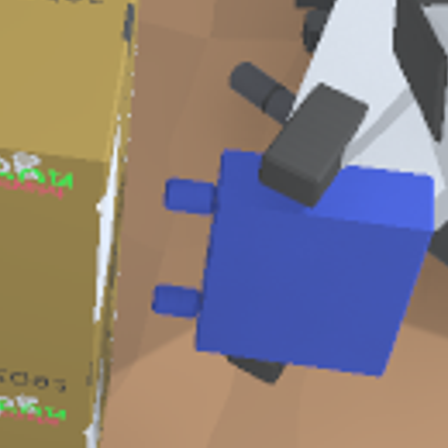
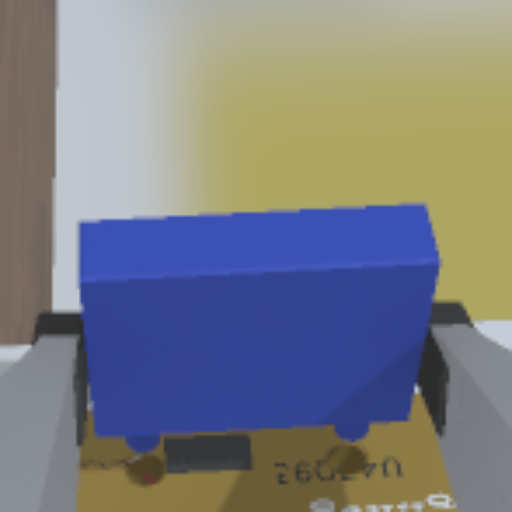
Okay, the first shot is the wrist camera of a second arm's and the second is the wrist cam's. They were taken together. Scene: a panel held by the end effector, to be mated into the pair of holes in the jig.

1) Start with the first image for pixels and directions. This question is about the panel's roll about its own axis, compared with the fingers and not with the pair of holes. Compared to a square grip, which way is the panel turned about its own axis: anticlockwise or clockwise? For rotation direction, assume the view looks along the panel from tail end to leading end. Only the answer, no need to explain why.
Anticlockwise
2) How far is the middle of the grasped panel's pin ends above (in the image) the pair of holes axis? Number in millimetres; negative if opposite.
0.0
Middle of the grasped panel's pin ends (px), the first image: [158, 247]
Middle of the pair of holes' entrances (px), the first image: [116, 242]
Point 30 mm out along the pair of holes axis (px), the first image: [336, 272]
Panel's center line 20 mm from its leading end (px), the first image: [305, 268]
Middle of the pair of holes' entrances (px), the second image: [246, 462]
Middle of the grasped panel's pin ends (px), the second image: [247, 435]
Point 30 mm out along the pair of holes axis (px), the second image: [253, 302]
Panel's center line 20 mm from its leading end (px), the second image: [251, 328]
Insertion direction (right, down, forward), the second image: [0.03, 0.61, 0.79]
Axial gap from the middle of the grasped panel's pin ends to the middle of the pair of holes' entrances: 5.8 mm
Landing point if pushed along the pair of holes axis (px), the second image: [245, 463]
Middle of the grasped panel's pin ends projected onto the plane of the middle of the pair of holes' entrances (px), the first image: [116, 242]
